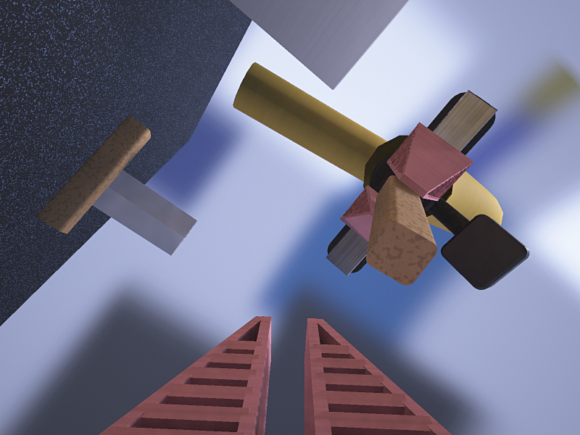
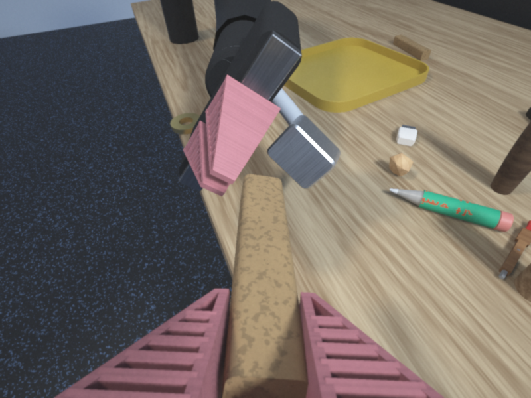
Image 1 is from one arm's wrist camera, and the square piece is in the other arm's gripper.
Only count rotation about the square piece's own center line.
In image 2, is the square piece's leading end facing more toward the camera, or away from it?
away

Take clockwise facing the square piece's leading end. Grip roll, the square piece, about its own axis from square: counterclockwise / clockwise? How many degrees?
counterclockwise, 8°

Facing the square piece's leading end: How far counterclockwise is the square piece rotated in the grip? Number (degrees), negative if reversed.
8

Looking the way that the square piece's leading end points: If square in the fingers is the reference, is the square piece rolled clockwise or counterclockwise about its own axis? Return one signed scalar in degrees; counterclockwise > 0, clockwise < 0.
-8

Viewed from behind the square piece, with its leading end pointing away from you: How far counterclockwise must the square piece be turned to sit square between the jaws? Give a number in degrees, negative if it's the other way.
8
